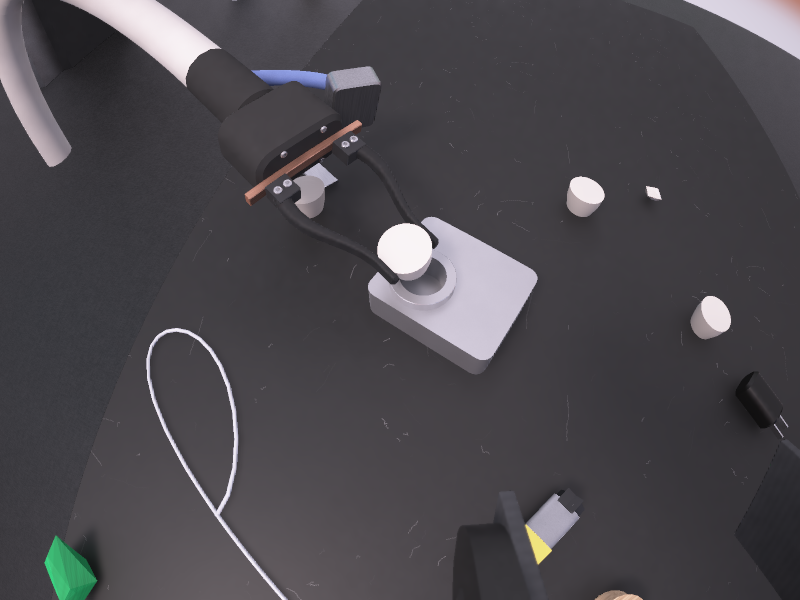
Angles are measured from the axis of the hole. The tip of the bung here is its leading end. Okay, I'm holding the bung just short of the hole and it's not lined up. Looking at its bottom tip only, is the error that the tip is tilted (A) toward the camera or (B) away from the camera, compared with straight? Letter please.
B
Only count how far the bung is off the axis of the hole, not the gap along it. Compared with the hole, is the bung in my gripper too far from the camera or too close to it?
It's too far from the camera.
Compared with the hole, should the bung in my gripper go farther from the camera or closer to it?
It should go closer to the camera.
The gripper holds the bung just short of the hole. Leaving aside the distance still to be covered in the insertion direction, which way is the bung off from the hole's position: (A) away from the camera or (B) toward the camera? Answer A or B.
A
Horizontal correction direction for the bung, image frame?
right
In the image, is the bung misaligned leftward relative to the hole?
Yes
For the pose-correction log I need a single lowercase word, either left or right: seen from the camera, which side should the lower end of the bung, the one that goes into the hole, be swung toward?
left
